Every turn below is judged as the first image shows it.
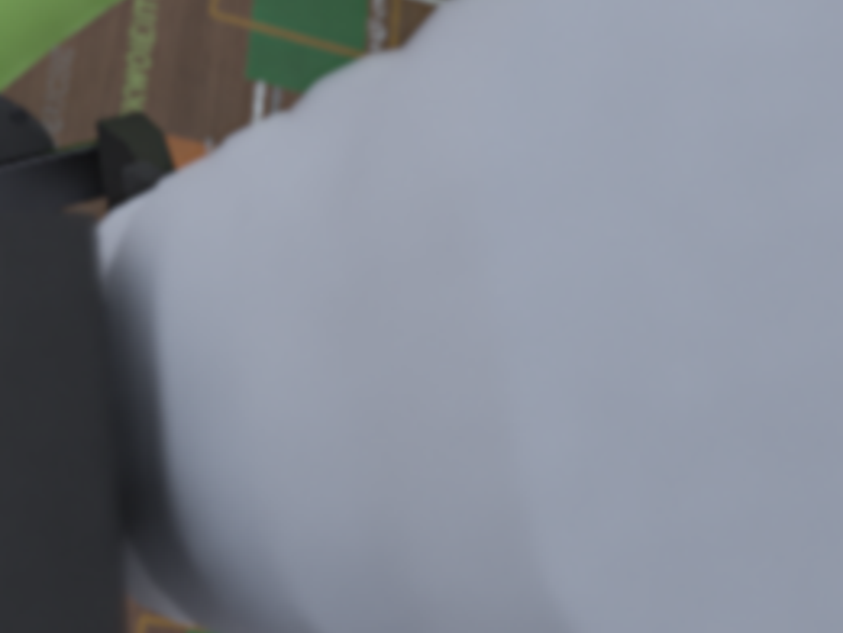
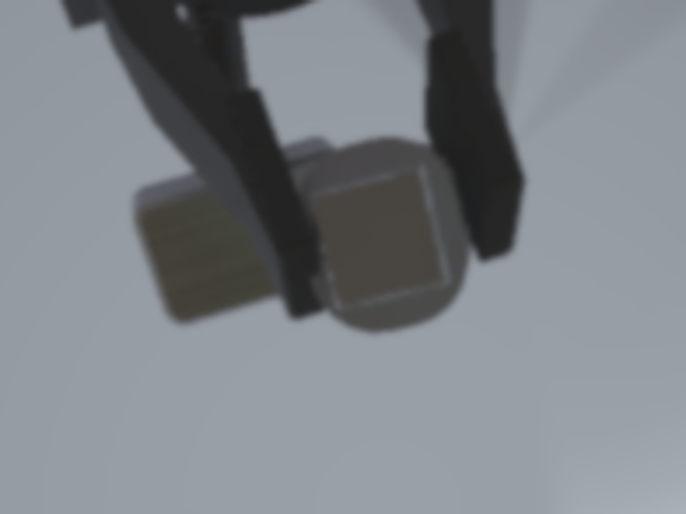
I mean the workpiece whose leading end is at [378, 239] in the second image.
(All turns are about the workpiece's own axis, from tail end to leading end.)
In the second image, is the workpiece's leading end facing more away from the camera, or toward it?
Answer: Toward
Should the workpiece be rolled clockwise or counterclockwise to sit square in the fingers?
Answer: Clockwise
